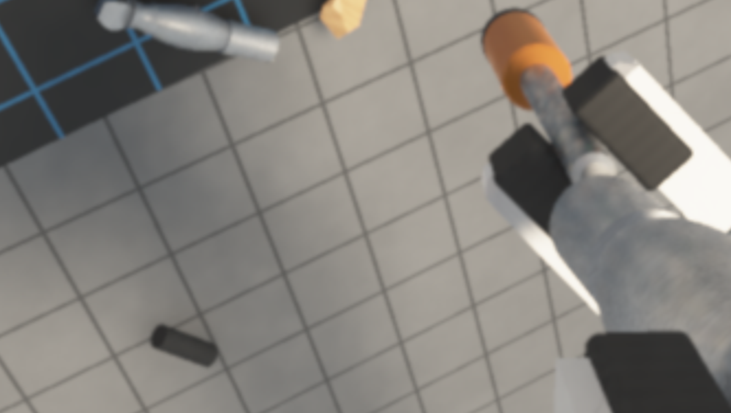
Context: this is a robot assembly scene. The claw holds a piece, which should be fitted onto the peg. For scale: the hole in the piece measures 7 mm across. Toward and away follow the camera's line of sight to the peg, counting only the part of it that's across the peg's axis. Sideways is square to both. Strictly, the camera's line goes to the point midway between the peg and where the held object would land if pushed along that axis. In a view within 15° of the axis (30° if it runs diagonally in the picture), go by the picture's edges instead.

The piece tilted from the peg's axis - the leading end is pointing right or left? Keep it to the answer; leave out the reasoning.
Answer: Left
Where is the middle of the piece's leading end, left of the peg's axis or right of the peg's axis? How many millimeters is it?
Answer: Left, 2.6 mm
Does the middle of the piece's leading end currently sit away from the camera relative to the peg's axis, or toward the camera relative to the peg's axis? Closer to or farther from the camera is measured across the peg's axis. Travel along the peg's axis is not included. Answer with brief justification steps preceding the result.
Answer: Leading end at [602, 227], peg at [595, 176]
Gap along the axis ≈ 4.8 mm
Pushed straight on, it lands at [594, 213]
Its miss has a component of 31.5 px away from the camera
Scale that way ≈ 6.54 px/mm
Offset = 31.5 / 6.54 = 4.8 mm
Final answer: Away
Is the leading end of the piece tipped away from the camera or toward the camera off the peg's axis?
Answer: Away
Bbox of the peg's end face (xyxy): [580, 163, 610, 190]
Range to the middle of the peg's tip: 17.1 cm
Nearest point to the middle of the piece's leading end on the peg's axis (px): [603, 190]
